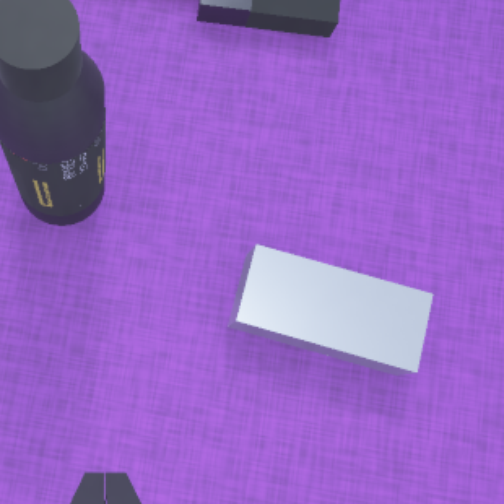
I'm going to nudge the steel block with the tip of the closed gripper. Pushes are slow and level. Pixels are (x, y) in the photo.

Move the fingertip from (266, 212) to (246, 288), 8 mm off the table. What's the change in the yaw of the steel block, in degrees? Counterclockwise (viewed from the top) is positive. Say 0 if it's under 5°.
35
